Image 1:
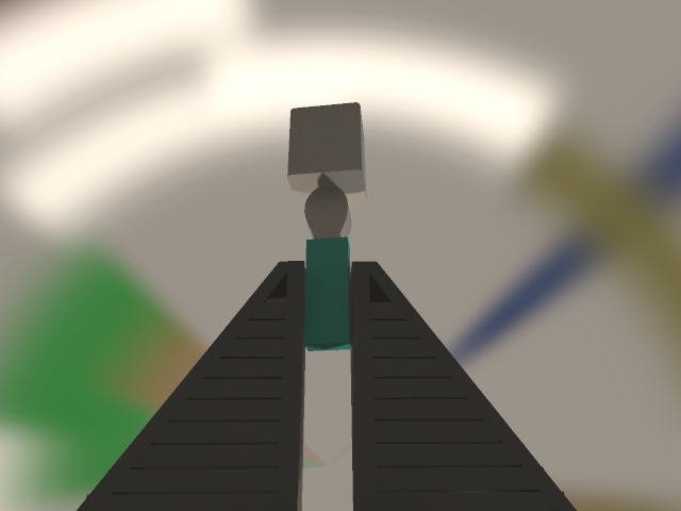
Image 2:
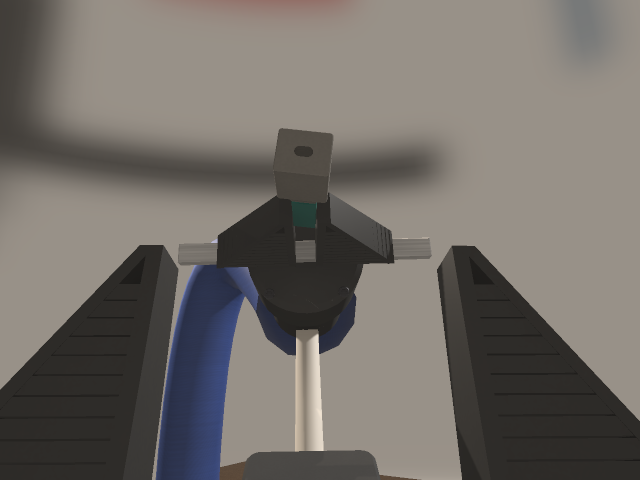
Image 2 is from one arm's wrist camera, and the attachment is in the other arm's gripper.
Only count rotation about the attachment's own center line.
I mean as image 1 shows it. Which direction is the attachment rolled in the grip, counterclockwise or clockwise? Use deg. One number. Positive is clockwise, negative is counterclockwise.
-8
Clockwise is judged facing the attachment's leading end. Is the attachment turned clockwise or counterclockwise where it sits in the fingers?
Clockwise
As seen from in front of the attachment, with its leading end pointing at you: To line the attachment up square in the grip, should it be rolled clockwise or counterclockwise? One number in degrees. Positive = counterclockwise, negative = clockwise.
8
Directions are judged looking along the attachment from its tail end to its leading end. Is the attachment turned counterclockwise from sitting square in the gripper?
Yes
